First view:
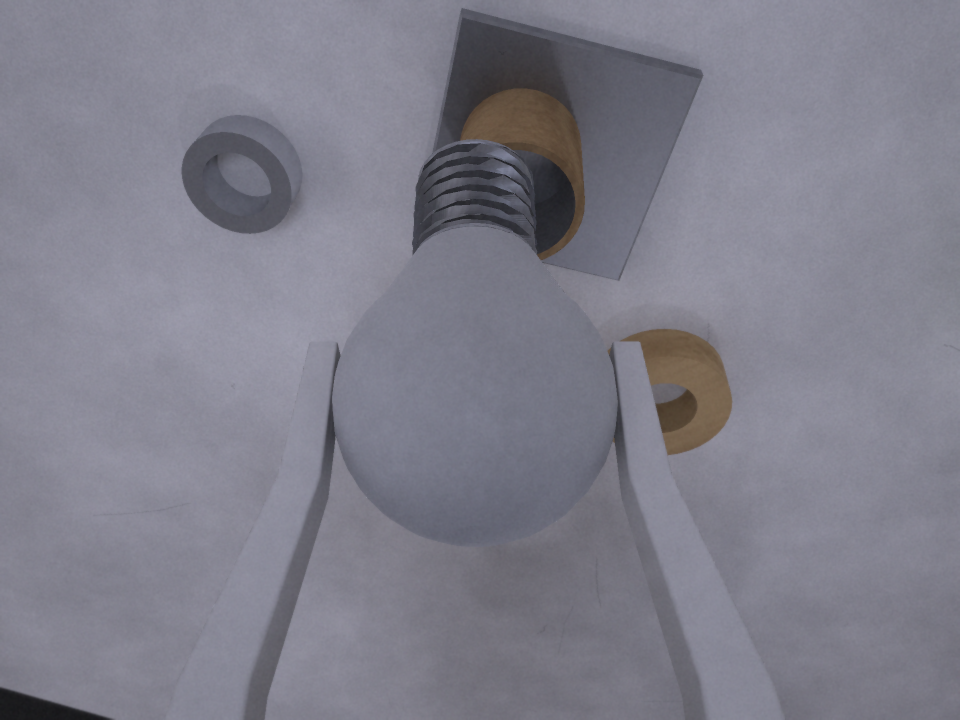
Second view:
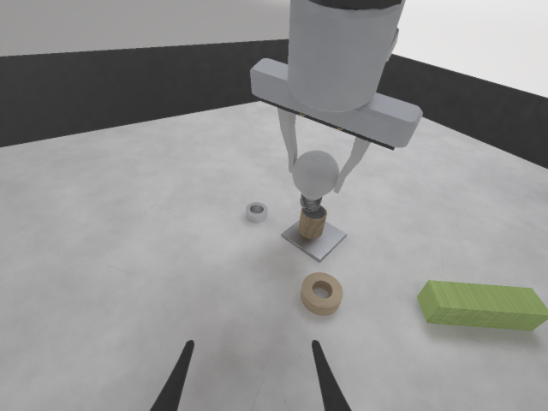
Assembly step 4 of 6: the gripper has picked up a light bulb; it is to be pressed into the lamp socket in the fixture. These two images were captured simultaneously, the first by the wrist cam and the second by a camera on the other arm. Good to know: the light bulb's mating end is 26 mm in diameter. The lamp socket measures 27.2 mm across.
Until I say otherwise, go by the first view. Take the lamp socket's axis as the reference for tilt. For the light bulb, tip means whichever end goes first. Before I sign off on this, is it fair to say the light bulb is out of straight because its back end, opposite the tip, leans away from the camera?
Yes

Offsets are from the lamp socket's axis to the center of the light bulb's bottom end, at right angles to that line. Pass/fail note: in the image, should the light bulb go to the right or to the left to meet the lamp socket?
To the right

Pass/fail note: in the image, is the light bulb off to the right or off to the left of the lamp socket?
Off to the left

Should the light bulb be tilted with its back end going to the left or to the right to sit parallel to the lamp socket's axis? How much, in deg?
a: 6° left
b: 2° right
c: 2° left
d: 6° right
a

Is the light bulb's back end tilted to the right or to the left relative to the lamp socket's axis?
right

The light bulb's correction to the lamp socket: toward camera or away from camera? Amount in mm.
Away from camera, 6 mm.

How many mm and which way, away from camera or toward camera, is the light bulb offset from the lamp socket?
6 mm toward the camera.
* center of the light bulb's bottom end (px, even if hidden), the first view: [474, 182]
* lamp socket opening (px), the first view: [515, 206]
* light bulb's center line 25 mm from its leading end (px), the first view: [474, 268]
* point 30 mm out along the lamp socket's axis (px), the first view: [509, 278]
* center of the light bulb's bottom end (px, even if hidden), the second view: [310, 203]
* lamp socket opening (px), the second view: [314, 211]
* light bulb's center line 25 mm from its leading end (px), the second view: [312, 191]
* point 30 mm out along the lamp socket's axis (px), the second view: [318, 191]
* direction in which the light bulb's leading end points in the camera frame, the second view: [0.01, 0.55, 0.83]
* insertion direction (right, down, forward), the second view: [-0.06, 0.76, 0.64]
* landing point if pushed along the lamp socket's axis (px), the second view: [309, 205]
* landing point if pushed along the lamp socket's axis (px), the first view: [476, 175]

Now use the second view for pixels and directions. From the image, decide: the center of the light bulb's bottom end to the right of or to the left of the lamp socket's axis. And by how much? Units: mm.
7 mm left

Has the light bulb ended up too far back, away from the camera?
Yes
